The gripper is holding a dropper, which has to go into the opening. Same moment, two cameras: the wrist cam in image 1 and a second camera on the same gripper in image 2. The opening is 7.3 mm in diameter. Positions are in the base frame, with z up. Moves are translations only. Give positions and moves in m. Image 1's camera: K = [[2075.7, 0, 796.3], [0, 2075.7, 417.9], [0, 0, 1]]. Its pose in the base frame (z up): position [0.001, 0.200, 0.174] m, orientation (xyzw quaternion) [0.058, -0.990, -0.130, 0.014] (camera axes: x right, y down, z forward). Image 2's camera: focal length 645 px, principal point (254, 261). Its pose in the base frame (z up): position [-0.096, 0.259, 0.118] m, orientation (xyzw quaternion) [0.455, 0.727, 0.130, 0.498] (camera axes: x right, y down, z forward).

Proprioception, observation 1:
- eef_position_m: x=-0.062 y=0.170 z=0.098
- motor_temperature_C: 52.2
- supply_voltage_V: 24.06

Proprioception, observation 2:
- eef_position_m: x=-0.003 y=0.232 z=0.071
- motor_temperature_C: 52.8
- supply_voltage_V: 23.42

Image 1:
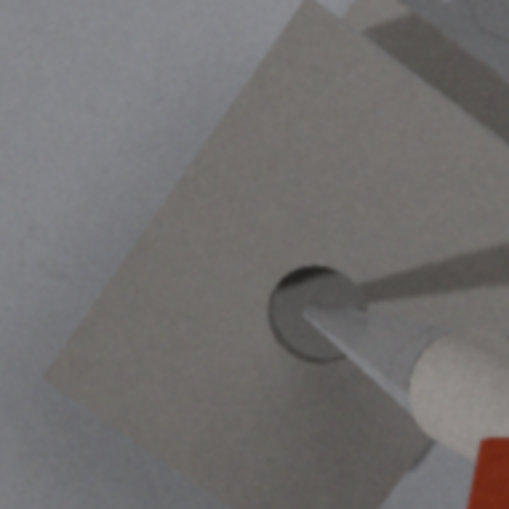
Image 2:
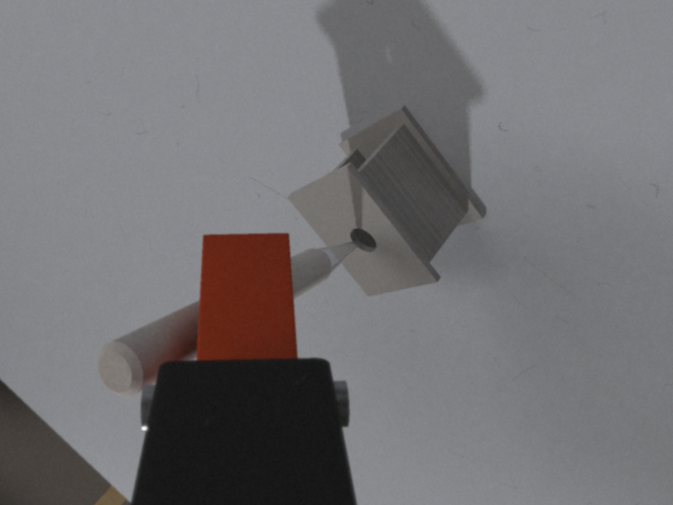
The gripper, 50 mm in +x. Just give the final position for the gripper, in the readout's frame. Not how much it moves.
x=0.047 y=0.232 z=0.071

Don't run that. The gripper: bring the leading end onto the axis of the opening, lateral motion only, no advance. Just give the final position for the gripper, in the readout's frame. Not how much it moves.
x=-0.003 y=0.233 z=0.071
